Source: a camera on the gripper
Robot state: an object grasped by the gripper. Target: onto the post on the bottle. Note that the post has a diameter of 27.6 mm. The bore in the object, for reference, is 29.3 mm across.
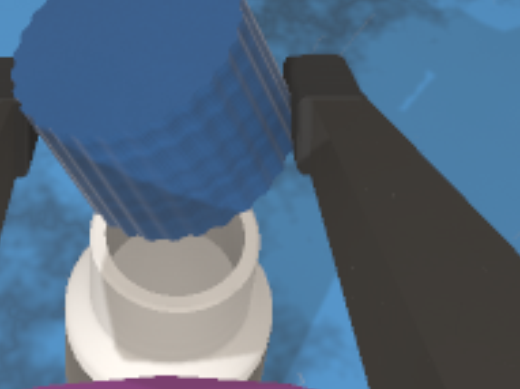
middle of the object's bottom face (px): [186, 141]
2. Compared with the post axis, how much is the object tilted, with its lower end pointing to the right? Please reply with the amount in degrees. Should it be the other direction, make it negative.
+23
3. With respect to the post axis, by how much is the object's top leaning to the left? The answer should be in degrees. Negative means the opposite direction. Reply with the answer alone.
+23
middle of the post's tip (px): [175, 233]
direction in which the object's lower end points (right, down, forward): [0.35, 0.69, 0.64]
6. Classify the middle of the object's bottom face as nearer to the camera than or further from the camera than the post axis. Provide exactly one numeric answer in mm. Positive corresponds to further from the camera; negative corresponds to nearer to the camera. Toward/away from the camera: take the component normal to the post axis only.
-2.7
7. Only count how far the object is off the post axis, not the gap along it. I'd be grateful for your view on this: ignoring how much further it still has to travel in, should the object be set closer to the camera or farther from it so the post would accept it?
farther
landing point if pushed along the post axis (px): [177, 248]
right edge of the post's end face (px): [256, 241]
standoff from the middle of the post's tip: 28.0 mm
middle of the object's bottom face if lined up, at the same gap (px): [184, 125]
